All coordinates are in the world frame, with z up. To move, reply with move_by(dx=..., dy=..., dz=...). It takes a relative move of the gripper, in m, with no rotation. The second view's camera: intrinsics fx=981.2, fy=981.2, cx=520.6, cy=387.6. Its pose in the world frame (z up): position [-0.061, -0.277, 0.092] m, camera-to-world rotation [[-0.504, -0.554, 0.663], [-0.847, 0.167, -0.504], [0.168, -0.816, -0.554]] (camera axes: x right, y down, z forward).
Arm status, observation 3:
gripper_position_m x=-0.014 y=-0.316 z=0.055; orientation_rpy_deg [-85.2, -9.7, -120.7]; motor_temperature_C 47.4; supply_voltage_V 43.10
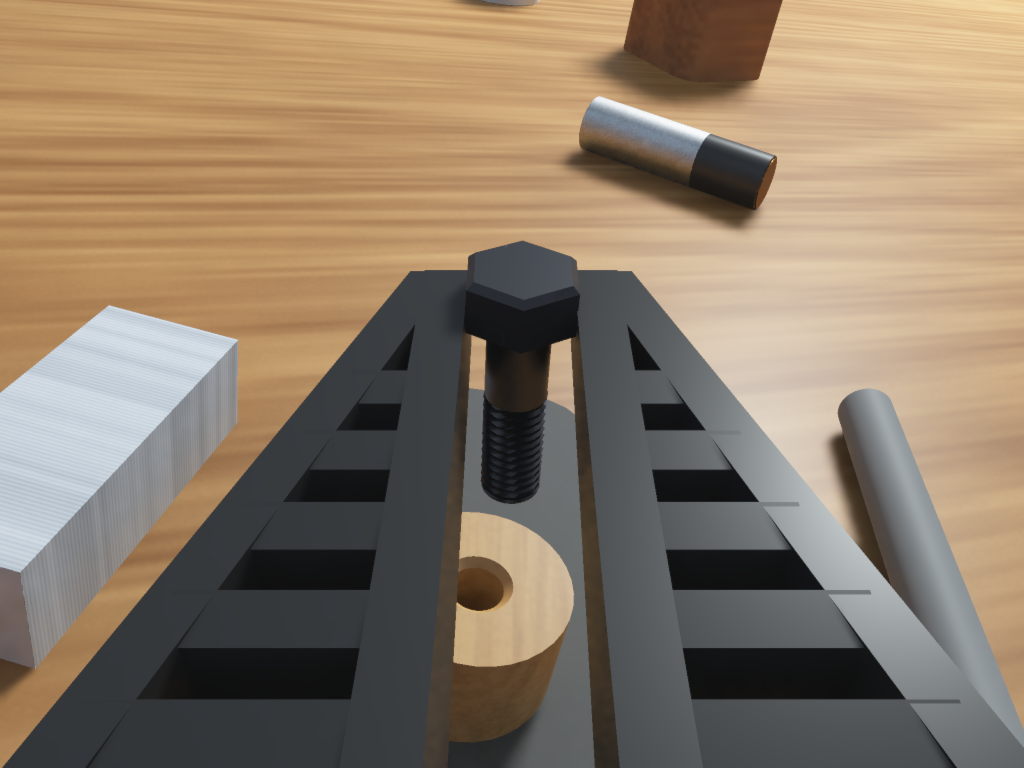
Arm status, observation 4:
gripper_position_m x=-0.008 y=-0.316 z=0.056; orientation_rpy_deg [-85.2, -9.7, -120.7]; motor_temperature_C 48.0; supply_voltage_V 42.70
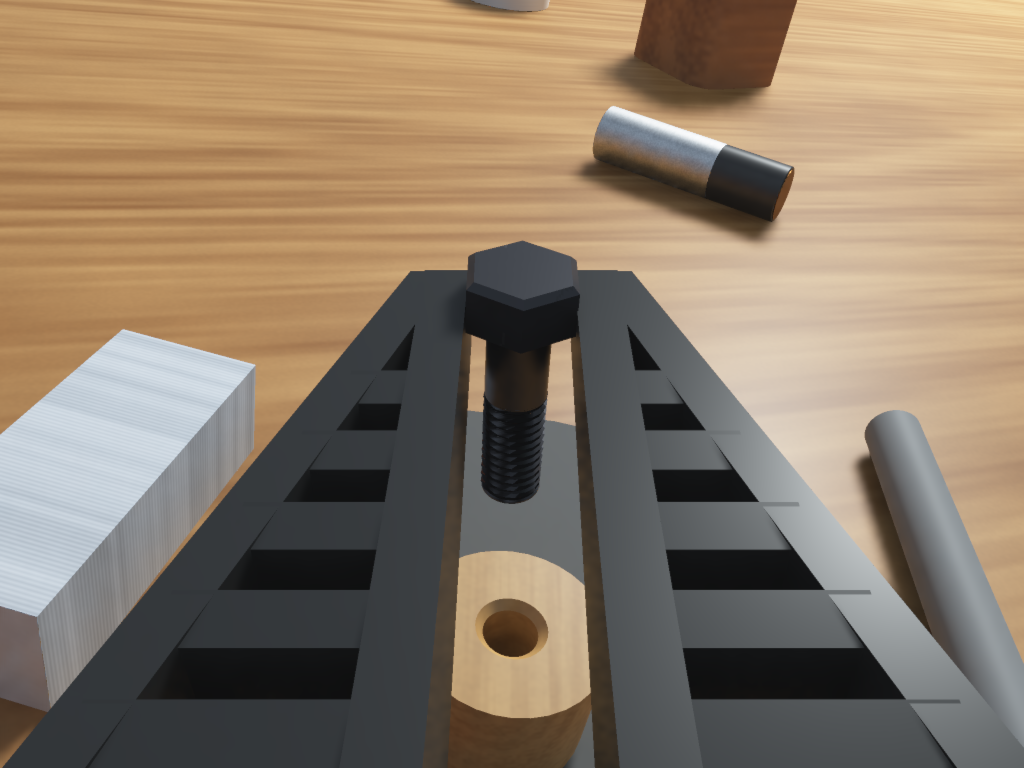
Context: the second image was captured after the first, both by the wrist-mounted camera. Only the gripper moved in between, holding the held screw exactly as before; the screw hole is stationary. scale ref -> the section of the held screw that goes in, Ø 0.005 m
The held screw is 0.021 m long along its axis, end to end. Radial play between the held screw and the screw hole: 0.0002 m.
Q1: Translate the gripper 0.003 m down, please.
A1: move_by(dx=0.000, dy=0.000, dz=-0.003)
